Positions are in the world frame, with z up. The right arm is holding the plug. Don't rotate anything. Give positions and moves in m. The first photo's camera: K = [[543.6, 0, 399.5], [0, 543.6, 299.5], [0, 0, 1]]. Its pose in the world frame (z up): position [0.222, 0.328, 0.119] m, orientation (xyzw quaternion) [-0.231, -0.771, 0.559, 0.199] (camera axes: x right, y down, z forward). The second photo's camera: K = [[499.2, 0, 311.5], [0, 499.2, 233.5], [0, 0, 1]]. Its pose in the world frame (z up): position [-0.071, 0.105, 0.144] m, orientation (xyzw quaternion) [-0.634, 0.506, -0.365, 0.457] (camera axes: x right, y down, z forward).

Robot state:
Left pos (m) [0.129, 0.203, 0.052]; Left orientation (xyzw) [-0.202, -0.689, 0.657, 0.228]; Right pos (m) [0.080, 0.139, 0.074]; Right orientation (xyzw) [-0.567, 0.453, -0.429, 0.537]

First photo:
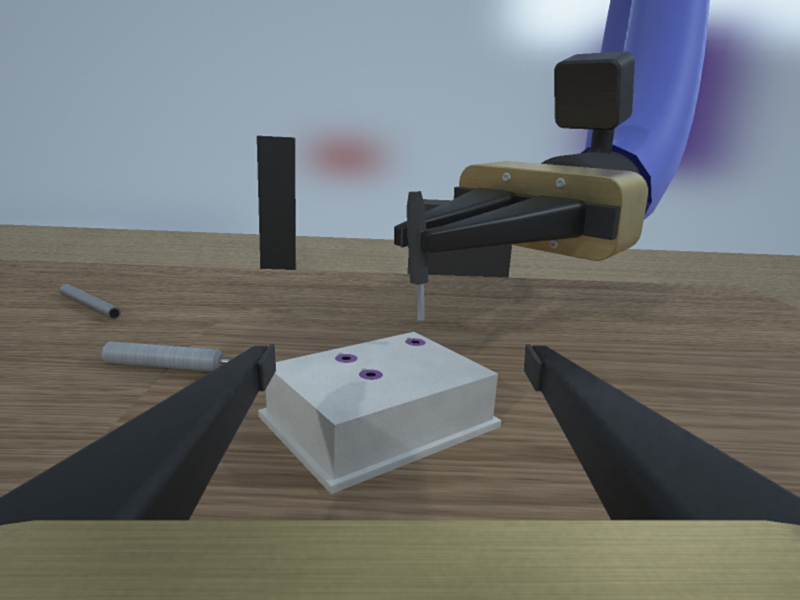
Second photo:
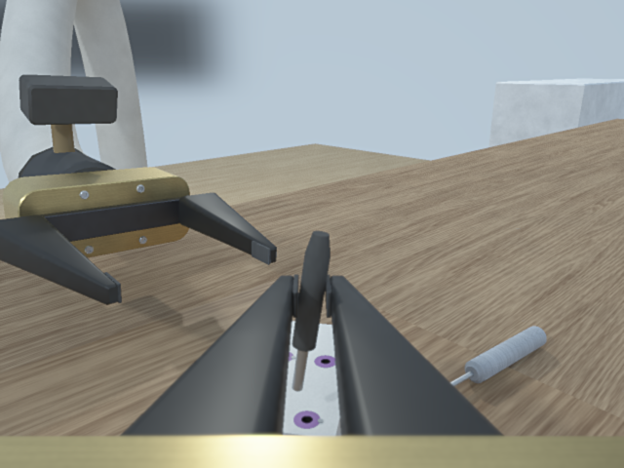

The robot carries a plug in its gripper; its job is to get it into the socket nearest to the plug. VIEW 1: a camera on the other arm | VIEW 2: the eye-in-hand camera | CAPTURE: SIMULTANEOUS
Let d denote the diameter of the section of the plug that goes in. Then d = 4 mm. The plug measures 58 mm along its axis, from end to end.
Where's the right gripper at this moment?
[0.080, 0.139, 0.074]
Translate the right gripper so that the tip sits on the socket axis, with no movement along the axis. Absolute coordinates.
[0.080, 0.135, 0.074]
